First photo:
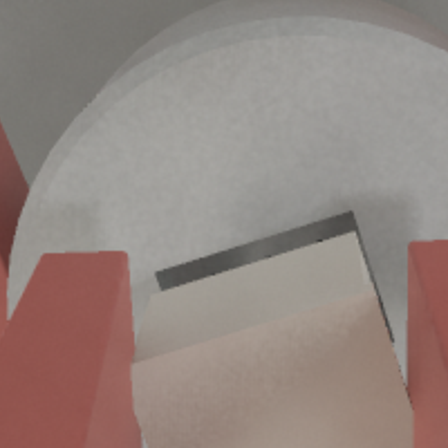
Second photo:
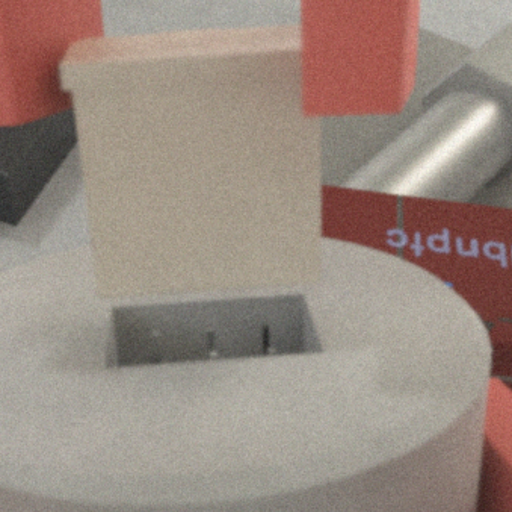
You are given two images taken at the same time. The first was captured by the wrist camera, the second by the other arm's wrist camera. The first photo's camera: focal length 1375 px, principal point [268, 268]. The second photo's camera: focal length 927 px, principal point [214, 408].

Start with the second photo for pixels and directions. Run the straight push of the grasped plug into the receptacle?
Yes. It's lined up and straight, so push it straight in.
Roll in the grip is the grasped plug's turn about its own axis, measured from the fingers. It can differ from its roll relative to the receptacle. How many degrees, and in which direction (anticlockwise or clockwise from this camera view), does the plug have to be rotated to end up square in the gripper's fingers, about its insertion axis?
16°, clockwise
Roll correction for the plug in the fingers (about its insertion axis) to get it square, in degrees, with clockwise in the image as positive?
16°
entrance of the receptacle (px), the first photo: [275, 307]
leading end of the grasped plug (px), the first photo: [275, 329]
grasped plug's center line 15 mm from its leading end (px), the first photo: [273, 383]
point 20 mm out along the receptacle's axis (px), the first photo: [272, 375]
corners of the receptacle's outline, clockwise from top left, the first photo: [154, 272], [352, 210], [395, 342], [201, 401]
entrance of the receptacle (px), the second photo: [211, 328]
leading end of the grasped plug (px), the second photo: [206, 264]
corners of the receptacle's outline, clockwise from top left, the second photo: [111, 307], [303, 293], [324, 352], [104, 368]
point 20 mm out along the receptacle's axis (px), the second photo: [199, 134]
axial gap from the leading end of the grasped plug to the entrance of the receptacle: 7.0 mm
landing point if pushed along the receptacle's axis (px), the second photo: [210, 328]
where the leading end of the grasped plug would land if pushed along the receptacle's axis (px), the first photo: [276, 307]
